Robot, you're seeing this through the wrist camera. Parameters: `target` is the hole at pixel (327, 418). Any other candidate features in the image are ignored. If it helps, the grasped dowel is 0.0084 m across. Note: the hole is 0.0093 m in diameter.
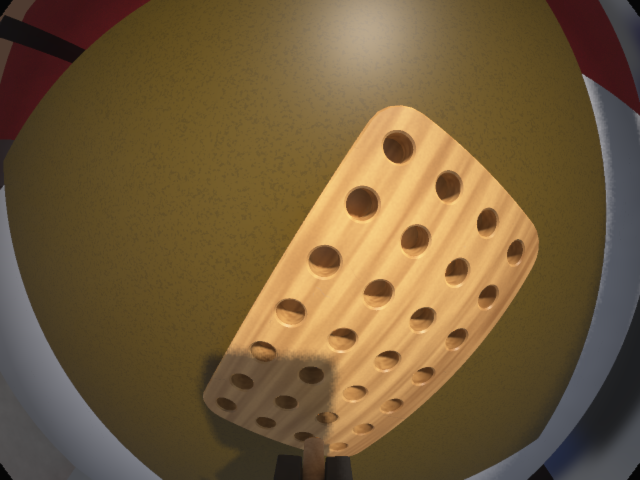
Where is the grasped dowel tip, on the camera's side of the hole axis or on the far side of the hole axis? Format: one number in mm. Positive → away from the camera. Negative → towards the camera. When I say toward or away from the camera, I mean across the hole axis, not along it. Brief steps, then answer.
Tip at [314, 440], hole at [327, 418]
Gap along the axis ≈ 6.9 mm
Pushed straight in, it lands at [314, 428]
Its miss has a component of 9.0 px away from the camera
Scale that way ≈ 1.19 px/mm
Offset = 9.0 / 1.19 = 7.6 mm
Final answer: 7.6
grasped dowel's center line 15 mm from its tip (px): [313, 468]
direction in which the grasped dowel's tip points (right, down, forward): [0.00, -0.20, 0.98]
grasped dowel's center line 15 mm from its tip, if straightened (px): [313, 468]
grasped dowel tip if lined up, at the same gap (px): [327, 431]
